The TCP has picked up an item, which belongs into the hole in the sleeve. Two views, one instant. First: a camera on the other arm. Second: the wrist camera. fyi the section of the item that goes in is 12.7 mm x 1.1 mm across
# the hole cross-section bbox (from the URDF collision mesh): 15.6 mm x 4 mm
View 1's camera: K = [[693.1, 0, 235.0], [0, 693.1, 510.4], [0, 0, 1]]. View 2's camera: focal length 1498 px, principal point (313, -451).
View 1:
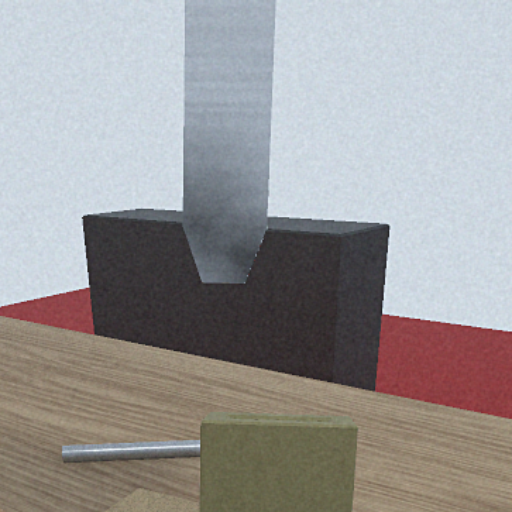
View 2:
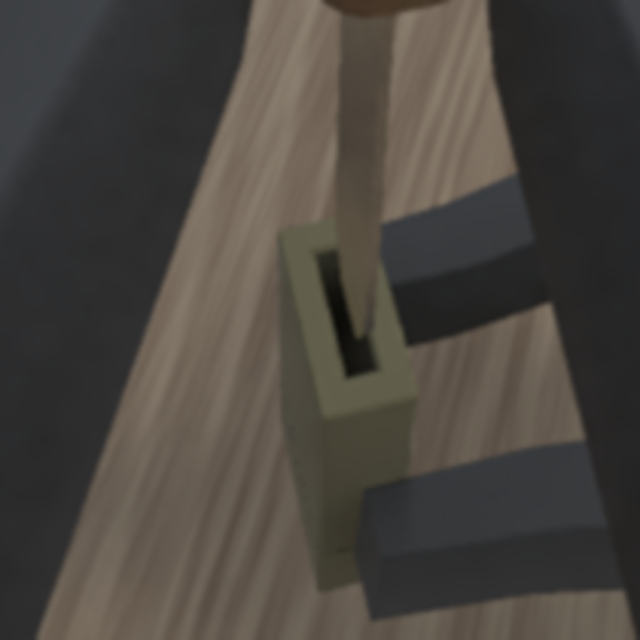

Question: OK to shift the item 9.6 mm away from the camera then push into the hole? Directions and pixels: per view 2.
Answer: Yes. It's already straight, so go ahead.
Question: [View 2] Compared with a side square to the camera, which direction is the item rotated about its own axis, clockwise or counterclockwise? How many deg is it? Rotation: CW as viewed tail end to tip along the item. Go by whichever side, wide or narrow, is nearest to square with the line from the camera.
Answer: counterclockwise, 17°
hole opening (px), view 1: (279, 418)
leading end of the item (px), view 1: (223, 283)
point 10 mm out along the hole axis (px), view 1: (281, 353)
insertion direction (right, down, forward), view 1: [-0.03, 0.97, 0.25]
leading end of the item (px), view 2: (351, 308)
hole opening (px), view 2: (345, 309)
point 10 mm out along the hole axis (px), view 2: (346, 268)
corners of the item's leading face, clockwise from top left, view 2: (341, 279), (346, 278), (361, 337), (357, 339)
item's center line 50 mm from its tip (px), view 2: (365, 34)
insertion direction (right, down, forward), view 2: [0.00, 0.79, 0.61]
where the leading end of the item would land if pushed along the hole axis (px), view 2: (348, 391)
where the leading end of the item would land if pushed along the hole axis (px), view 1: (220, 414)
